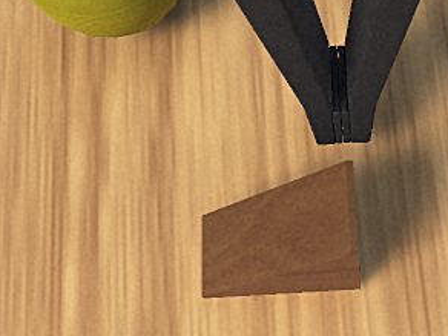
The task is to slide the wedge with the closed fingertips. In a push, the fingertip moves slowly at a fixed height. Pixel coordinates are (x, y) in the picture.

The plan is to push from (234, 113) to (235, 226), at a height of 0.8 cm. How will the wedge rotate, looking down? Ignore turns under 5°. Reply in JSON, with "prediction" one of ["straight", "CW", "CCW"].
{"prediction": "CCW"}
